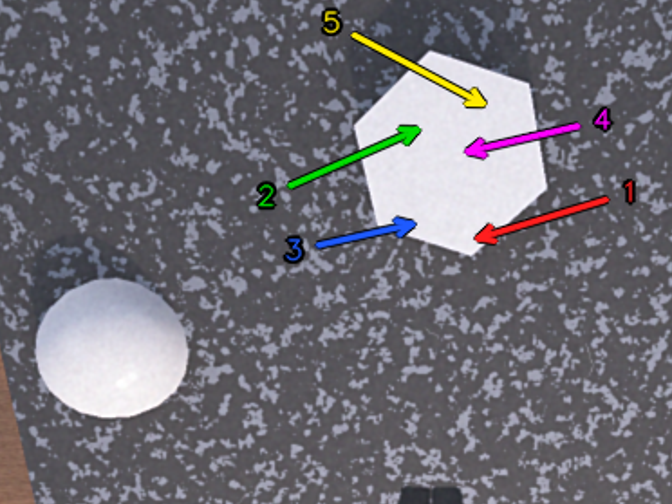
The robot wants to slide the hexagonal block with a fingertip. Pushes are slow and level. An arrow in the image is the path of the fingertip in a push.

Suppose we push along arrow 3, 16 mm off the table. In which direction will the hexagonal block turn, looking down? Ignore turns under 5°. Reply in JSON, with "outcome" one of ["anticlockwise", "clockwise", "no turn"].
{"outcome": "anticlockwise"}
